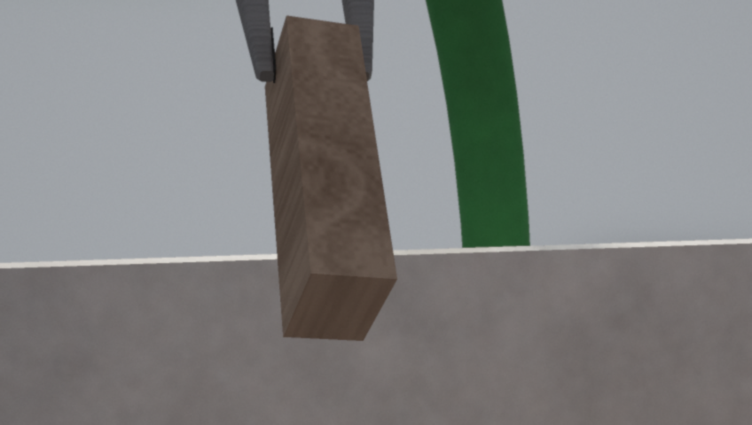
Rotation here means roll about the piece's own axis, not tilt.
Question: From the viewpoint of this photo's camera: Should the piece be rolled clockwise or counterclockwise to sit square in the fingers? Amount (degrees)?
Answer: 9° counterclockwise

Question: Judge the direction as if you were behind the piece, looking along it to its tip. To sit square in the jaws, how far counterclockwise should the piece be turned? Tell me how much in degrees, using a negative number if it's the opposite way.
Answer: -9

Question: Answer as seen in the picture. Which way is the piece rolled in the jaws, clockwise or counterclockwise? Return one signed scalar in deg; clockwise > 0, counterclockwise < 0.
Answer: 9

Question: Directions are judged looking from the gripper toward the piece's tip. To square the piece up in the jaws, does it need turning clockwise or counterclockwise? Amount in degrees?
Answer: 9° clockwise
